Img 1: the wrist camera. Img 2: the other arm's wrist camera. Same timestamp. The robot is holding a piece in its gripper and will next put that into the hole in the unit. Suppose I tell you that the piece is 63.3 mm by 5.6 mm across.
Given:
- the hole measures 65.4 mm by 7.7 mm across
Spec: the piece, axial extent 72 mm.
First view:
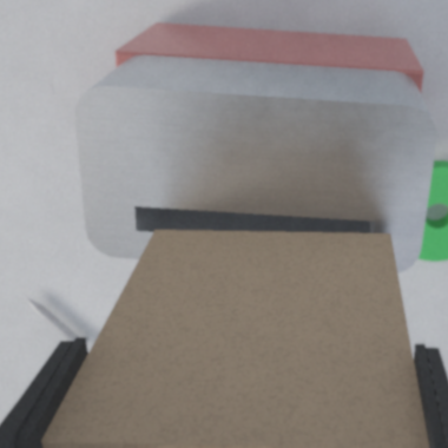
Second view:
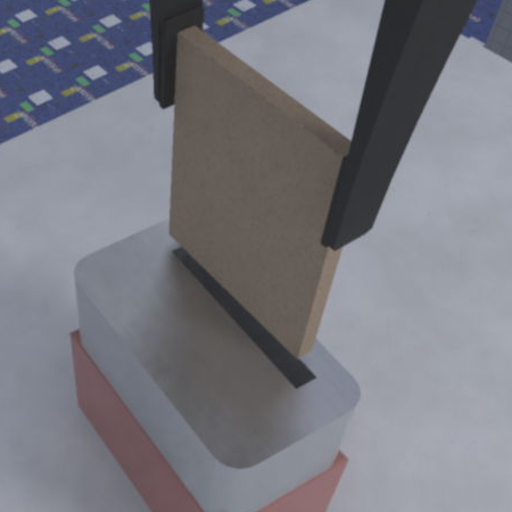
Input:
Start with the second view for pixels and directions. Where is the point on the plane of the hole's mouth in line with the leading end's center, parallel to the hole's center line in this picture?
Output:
(234, 296)
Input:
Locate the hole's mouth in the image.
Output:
(239, 310)
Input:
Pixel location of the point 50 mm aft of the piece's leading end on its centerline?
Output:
(255, 161)
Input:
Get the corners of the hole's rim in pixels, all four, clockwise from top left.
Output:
(171, 251), (190, 242), (317, 377), (296, 389)
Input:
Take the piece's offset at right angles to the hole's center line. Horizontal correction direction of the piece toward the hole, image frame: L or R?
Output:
R
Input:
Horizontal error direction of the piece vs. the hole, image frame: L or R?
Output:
L
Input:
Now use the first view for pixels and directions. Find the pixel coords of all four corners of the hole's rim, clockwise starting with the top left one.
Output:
(134, 206), (375, 221), (372, 245), (136, 231)
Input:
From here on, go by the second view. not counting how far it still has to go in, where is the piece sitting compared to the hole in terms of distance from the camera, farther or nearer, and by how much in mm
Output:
farther, 5 mm
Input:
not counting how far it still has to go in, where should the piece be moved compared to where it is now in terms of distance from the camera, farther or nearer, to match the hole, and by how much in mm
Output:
nearer, 5 mm
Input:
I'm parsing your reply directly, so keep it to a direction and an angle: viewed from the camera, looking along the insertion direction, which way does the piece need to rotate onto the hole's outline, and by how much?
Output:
clockwise 3°
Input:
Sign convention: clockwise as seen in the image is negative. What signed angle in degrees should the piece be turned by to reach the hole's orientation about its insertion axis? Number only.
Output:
-3
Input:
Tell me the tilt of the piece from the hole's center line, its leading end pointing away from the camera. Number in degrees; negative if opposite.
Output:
0
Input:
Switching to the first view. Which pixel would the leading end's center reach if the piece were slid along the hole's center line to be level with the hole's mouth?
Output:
(273, 233)
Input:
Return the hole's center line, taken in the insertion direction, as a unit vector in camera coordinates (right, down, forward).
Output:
[0.02, -0.39, 0.92]
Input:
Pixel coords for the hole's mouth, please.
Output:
(254, 226)
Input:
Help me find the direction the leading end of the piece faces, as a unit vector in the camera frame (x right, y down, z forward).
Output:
[0.02, -0.39, 0.92]
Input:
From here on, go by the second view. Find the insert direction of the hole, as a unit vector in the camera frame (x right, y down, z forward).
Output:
[0.03, 0.57, 0.82]
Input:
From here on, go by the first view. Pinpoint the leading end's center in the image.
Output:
(272, 240)
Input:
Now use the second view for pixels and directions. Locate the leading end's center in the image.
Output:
(236, 289)
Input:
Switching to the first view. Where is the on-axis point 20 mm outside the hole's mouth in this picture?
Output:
(245, 265)
